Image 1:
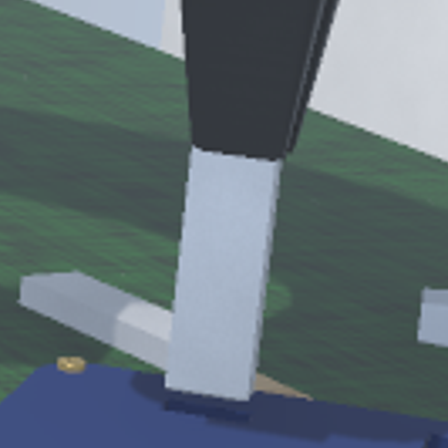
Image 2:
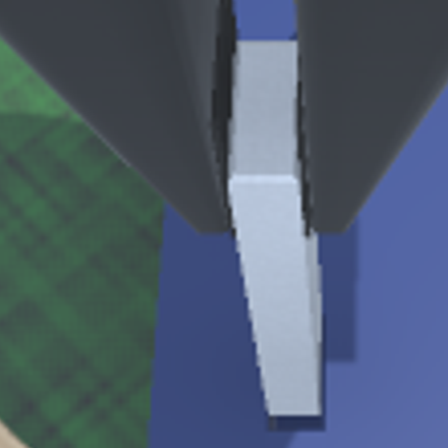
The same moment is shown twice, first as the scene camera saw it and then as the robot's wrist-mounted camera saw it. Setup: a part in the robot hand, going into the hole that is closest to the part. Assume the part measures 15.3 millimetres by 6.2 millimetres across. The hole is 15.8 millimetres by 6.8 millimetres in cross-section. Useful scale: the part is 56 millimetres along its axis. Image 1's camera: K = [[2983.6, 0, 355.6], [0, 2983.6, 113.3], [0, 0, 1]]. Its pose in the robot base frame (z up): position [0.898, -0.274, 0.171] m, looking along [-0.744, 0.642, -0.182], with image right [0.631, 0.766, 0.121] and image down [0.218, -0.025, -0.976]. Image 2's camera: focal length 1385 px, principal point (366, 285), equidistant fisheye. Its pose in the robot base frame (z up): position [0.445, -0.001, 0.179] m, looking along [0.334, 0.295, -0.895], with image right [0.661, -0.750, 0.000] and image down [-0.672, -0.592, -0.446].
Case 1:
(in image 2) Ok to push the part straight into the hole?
Yes. It's lined up and straight, so slide it straight in.
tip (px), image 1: (208, 391)
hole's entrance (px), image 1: (206, 411)
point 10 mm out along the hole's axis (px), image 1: (212, 357)
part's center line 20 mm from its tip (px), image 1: (221, 284)
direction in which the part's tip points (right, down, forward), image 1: [-0.12, 0.98, 0.18]
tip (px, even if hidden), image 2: (295, 359)
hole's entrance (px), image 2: (297, 371)
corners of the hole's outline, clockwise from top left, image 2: (272, 315), (324, 315), (322, 429), (268, 429)
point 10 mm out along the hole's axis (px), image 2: (293, 339)
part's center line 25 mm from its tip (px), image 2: (284, 268)
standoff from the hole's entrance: 3.7 mm
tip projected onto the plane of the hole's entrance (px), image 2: (297, 371)
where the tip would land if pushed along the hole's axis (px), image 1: (206, 411)

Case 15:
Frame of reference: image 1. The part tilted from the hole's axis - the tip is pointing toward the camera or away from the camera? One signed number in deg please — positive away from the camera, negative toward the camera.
0

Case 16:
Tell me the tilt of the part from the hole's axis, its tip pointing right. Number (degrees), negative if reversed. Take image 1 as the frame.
0
